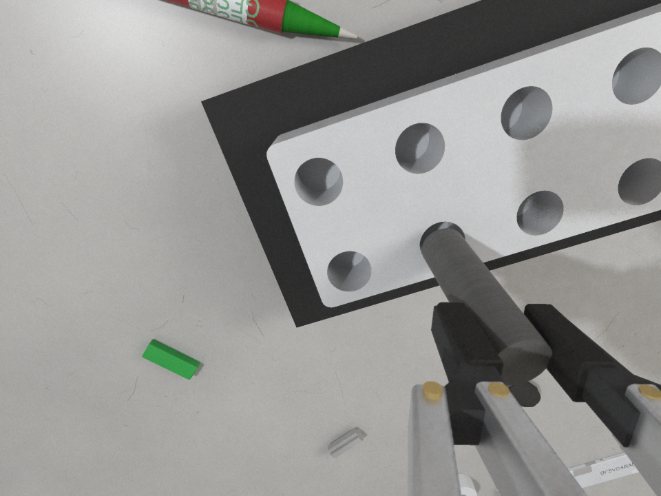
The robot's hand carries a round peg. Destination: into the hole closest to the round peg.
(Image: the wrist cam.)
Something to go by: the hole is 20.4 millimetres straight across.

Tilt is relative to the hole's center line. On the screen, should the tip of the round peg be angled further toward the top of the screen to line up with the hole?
No

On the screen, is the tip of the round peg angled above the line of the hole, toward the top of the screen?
Yes

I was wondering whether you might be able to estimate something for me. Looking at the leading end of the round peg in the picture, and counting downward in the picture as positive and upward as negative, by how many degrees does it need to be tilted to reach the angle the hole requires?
+9°

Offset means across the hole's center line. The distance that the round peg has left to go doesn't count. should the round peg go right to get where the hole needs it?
yes

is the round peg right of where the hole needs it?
no

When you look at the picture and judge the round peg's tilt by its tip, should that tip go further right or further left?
The tip should go further right.

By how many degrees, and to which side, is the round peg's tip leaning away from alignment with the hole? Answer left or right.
5 degrees, left
